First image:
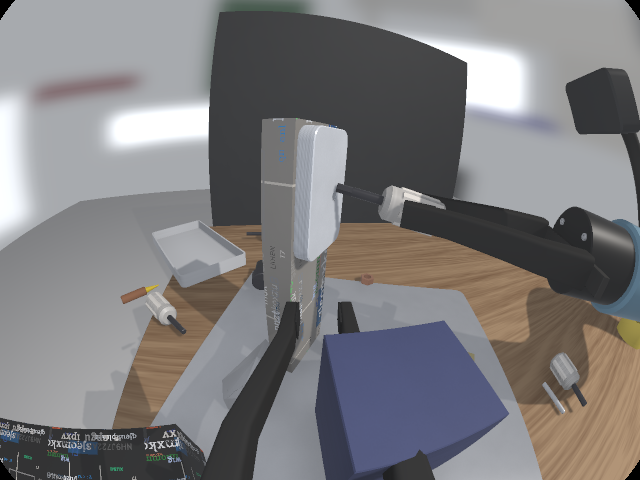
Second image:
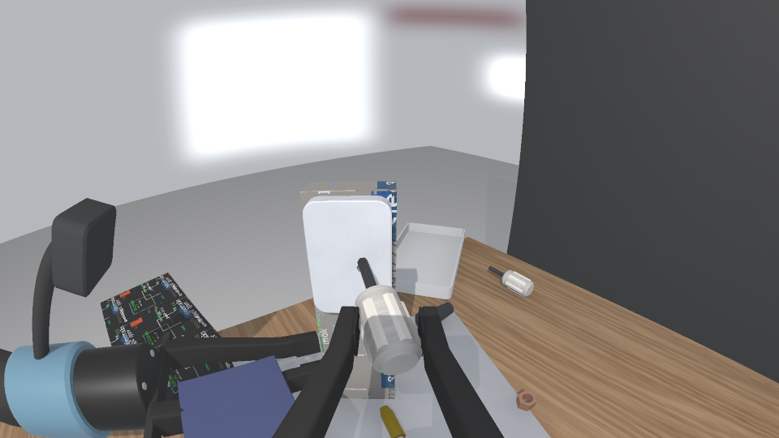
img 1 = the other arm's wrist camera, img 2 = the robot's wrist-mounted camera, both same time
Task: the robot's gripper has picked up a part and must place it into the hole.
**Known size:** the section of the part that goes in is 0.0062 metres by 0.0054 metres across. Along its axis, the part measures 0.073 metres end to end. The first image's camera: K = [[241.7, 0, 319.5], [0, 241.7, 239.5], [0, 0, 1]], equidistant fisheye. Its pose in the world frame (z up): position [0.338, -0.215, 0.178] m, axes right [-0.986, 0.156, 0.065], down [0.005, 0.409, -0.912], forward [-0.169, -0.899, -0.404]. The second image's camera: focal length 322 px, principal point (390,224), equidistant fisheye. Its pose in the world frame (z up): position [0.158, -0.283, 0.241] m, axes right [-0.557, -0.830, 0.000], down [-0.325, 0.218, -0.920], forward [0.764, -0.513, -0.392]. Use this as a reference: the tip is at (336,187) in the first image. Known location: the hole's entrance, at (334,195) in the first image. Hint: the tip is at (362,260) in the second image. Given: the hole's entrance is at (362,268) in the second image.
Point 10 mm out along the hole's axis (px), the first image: (349,198)
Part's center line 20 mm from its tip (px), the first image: (367,196)
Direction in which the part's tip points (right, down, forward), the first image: [-0.96, -0.28, 0.03]
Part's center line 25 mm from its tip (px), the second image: (372,290)
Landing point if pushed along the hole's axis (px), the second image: (362,260)
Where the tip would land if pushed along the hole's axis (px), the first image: (335,187)
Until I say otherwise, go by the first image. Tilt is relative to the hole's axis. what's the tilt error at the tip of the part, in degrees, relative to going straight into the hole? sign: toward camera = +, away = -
+19°
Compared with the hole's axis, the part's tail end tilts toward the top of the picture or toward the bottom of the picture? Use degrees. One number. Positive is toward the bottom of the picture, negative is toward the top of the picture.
6
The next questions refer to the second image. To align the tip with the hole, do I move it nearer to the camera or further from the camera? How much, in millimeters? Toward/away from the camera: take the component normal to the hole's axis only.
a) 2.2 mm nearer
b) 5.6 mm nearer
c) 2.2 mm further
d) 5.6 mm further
d
